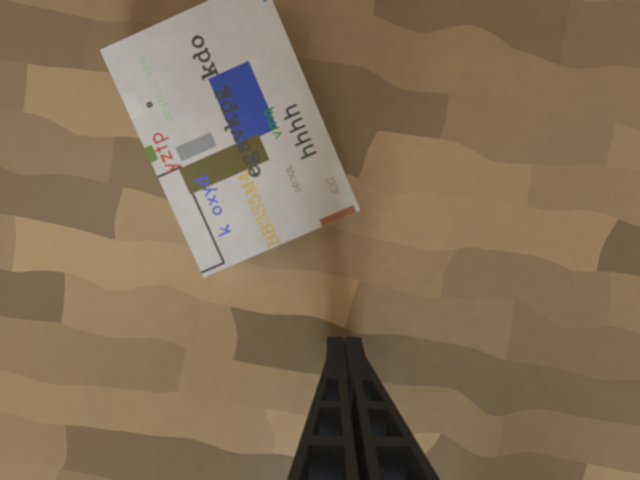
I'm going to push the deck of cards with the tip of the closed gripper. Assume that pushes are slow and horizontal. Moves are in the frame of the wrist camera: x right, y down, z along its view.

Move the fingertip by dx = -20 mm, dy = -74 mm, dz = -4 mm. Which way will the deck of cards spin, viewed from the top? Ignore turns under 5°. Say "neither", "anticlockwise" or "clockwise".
anticlockwise

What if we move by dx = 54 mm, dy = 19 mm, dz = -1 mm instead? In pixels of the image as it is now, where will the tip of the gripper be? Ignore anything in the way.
(480, 404)

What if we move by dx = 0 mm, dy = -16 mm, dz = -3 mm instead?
(344, 316)

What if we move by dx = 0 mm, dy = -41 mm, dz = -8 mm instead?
(345, 251)
